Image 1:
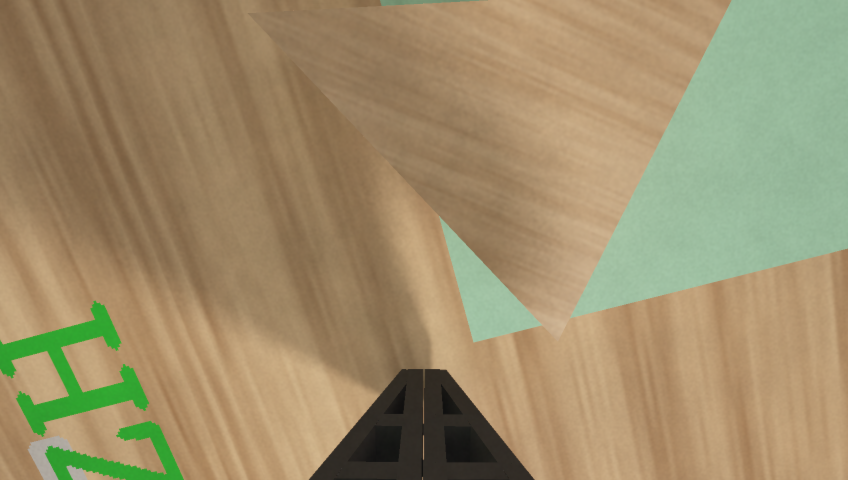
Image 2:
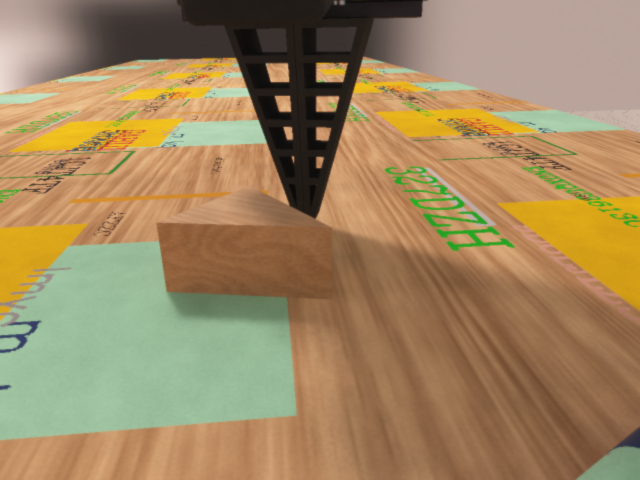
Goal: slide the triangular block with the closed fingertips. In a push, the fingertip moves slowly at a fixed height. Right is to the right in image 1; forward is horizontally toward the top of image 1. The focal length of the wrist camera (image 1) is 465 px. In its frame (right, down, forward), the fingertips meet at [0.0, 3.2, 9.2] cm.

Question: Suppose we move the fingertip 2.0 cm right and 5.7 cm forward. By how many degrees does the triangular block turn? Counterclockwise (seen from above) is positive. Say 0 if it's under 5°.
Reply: 51

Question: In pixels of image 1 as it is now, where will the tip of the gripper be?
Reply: [542, 101]

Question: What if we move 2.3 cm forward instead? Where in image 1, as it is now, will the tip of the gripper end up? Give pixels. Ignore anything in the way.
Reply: [422, 287]
